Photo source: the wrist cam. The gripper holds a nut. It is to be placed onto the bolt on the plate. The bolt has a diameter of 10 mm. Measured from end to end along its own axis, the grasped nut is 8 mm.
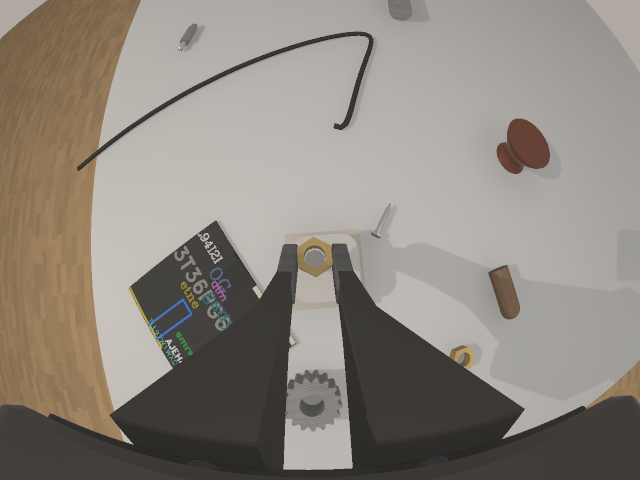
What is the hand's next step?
It's lined up and straight, so slide it straight on.
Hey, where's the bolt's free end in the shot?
(314, 259)
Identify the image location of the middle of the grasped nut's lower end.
(314, 258)
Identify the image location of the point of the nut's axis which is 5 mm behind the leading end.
(314, 257)
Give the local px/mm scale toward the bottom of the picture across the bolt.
2.0
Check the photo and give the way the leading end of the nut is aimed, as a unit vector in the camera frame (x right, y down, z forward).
[0.00, 0.17, 0.98]
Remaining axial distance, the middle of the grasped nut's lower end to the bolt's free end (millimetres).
Can't tell exactly from nearly end-on: roughly 0 to 8 mm. A side view would help.
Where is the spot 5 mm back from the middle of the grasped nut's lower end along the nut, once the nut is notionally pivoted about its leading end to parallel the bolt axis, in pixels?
(314, 257)
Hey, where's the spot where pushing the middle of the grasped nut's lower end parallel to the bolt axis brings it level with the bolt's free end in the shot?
(314, 259)
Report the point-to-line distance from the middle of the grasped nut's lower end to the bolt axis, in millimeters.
0.1
